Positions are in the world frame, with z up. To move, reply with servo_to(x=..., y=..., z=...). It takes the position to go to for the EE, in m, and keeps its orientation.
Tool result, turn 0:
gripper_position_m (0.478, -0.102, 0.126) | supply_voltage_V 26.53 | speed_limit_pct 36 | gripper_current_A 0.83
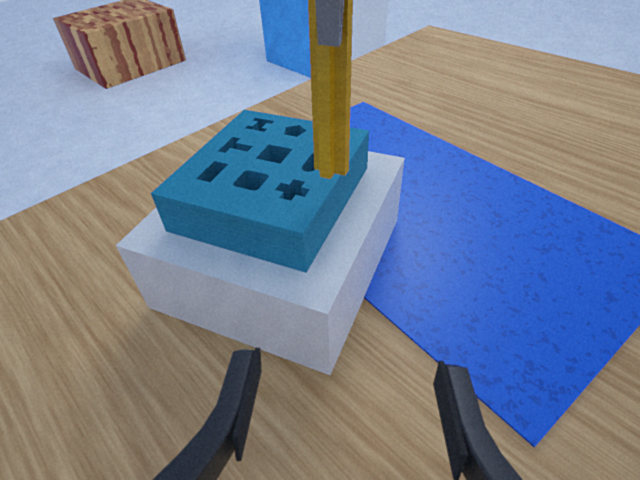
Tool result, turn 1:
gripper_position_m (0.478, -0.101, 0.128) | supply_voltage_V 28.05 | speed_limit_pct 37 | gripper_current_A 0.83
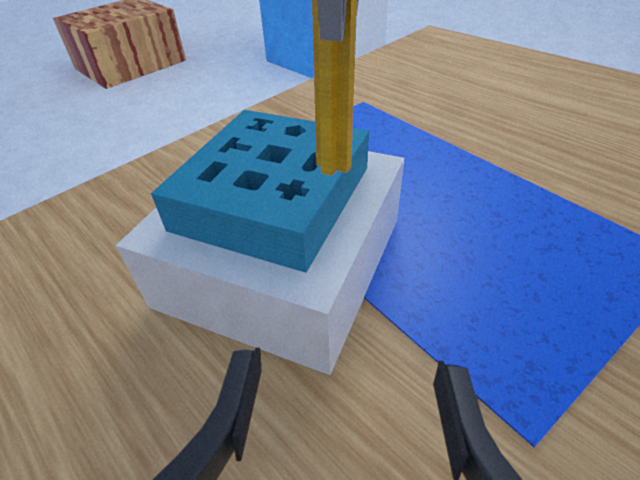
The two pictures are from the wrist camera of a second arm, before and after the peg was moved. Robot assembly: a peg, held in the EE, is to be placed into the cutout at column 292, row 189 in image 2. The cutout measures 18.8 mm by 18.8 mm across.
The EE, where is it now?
(0.478, -0.101, 0.128)
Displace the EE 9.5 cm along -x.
servo_to(x=0.383, y=-0.101, z=0.128)
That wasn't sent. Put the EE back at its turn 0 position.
servo_to(x=0.478, y=-0.102, z=0.126)
